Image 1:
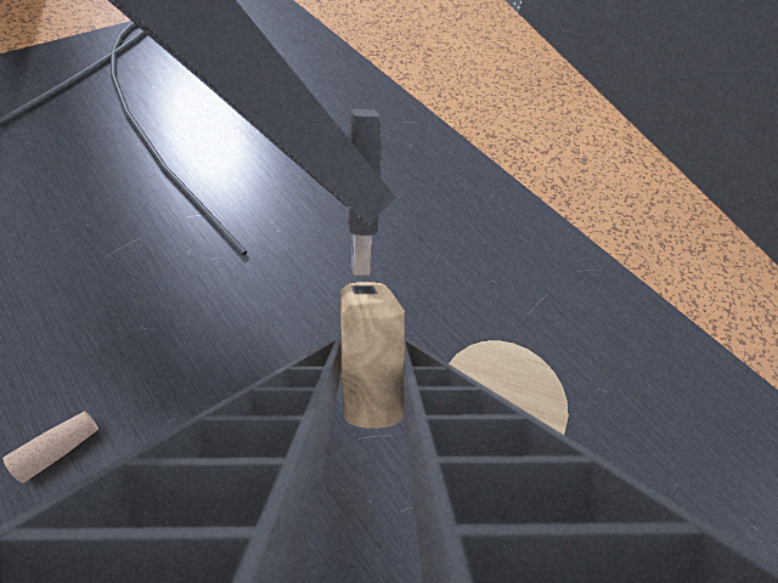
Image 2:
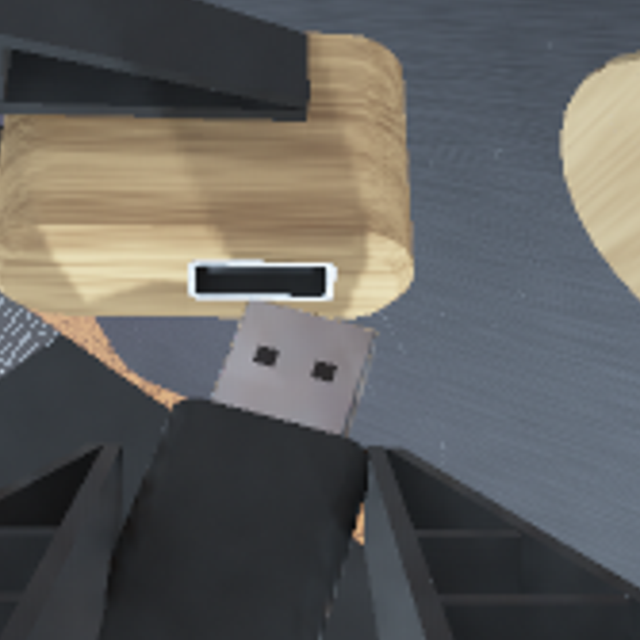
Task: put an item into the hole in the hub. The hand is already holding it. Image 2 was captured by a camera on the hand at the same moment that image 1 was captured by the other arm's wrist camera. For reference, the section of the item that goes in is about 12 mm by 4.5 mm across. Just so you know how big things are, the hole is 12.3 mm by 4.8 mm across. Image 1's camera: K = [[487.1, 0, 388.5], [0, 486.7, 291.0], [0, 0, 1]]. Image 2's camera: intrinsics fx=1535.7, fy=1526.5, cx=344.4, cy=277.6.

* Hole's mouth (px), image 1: (364, 289)
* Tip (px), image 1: (360, 266)
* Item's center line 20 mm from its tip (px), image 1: (362, 193)
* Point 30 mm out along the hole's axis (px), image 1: (364, 172)
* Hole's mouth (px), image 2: (261, 280)
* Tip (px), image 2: (312, 325)
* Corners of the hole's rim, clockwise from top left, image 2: (194, 264), (328, 266), (326, 296), (195, 294)
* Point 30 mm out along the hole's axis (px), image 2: (256, 577)
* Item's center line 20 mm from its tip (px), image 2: (245, 516)
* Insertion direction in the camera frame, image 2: [-0.02, -0.81, 0.58]
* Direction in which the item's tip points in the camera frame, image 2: [0.27, -0.78, 0.56]
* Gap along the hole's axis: 0.55 cm
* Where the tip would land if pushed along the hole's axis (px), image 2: (312, 276)
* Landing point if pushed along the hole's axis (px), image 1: (360, 286)

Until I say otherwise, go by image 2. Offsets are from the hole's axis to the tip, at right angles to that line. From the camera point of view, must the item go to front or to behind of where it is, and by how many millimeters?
To behind, 0.7 mm

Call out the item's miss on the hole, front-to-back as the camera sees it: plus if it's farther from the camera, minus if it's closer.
-0.7 mm

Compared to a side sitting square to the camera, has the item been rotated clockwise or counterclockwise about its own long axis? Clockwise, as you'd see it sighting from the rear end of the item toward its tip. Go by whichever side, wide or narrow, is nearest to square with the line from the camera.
Counterclockwise

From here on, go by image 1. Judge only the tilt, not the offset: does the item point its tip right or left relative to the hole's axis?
Left

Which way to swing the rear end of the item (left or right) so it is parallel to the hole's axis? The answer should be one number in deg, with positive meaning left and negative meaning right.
+2
